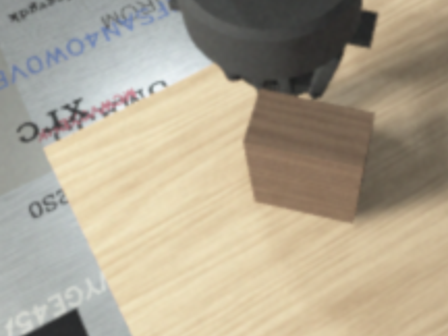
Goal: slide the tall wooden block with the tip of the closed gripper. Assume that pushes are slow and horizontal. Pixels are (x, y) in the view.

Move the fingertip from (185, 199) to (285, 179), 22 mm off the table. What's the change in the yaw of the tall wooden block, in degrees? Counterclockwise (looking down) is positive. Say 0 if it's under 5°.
0
